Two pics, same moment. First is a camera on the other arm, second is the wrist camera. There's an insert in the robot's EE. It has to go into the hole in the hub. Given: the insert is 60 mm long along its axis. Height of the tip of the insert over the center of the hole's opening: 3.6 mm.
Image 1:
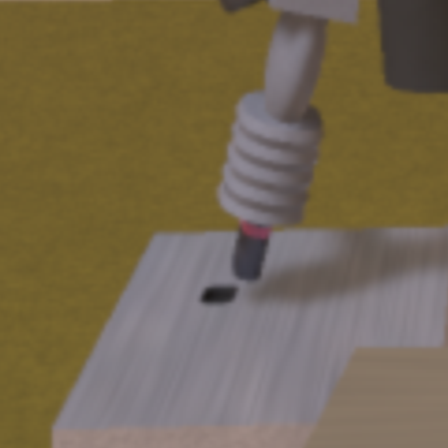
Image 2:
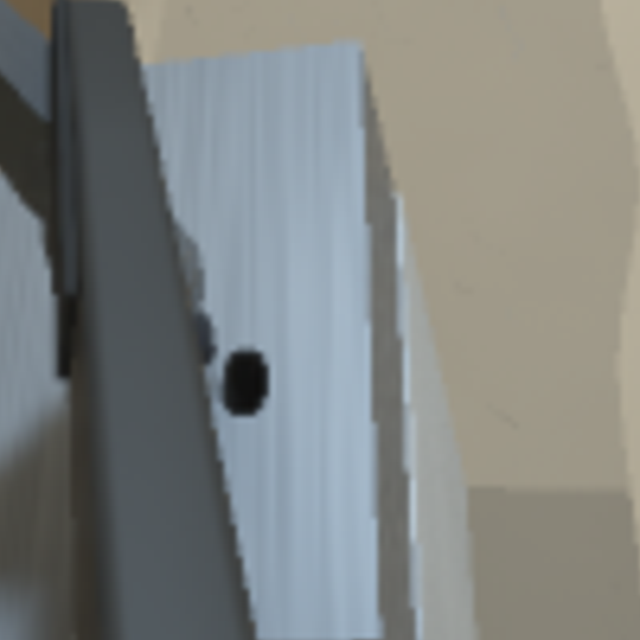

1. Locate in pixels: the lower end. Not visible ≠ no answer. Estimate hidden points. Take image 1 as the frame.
(245, 270)
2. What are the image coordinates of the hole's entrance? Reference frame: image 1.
(219, 294)
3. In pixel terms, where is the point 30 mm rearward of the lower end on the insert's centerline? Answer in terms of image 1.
(301, 30)
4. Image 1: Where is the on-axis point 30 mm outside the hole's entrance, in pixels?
(204, 46)
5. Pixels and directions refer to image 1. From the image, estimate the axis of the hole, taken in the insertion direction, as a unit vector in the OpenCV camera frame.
[0.01, 0.97, 0.24]
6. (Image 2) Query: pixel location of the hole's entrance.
(244, 382)
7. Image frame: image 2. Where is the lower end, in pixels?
(199, 343)
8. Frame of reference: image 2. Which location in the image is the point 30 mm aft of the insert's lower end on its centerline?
(27, 139)
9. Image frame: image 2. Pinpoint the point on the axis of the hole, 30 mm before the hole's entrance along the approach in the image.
(170, 182)
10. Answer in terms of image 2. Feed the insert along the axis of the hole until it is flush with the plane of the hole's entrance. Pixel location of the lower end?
(207, 365)
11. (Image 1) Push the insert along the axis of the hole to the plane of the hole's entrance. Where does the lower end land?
(246, 299)
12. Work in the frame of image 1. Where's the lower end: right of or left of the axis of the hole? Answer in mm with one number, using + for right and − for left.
3
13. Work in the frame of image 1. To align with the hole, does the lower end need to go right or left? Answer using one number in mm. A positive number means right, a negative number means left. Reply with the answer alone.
-3
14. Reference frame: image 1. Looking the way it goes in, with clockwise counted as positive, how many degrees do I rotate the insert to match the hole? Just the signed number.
+11.5
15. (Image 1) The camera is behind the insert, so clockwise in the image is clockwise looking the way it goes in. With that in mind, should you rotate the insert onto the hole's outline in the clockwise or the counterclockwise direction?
Rotate it in the clockwise direction.
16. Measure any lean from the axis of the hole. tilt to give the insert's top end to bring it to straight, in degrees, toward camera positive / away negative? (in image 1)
-5.6°
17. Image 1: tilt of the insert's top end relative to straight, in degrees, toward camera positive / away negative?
+5.6°
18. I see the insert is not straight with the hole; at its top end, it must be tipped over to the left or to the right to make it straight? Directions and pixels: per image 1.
It must be tipped to the left.
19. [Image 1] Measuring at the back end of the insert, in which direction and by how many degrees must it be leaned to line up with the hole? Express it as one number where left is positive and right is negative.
+15.0°
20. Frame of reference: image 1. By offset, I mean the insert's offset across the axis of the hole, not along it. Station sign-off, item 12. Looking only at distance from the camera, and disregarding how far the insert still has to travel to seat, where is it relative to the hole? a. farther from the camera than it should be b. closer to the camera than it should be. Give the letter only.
b
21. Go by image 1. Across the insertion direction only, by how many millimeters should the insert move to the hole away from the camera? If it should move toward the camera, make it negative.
+3 mm
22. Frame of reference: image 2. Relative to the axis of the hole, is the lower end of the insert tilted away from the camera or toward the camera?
Toward
